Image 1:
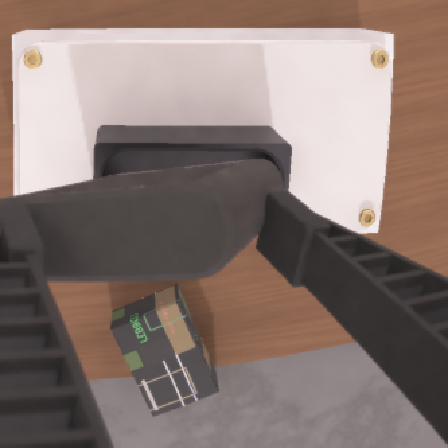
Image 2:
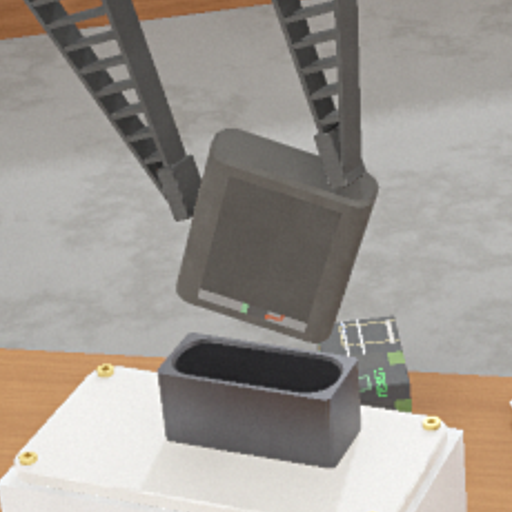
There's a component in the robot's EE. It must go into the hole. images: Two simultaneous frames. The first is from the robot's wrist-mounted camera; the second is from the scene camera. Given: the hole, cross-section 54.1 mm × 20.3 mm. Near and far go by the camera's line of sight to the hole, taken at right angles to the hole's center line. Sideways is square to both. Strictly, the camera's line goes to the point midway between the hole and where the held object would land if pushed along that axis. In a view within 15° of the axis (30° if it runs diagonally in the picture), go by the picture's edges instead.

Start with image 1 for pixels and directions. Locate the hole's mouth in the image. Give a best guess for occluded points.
(192, 185)
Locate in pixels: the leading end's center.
(189, 197)
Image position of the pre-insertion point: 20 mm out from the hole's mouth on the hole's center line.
(199, 206)
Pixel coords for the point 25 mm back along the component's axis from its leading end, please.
(159, 210)
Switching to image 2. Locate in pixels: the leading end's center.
(254, 307)
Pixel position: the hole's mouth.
(256, 365)
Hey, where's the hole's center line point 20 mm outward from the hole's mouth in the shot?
(251, 311)
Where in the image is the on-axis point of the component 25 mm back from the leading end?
(270, 252)
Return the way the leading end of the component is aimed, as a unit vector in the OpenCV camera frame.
[-0.26, 0.68, 0.69]
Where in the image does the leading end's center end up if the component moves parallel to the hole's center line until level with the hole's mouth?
(261, 372)
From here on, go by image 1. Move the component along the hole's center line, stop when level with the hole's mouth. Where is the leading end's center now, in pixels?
(182, 173)
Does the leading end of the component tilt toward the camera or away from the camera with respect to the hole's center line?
away
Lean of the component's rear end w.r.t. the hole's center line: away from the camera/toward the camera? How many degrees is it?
toward, 16°
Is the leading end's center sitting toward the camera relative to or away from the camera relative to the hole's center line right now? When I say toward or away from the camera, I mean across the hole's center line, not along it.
toward
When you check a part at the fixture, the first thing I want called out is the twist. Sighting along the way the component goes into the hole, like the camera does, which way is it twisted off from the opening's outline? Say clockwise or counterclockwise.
counterclockwise
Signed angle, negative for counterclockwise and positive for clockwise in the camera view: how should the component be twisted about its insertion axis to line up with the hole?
10°
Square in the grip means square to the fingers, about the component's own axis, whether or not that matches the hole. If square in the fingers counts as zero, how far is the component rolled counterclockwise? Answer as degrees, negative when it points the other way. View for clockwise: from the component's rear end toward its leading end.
7
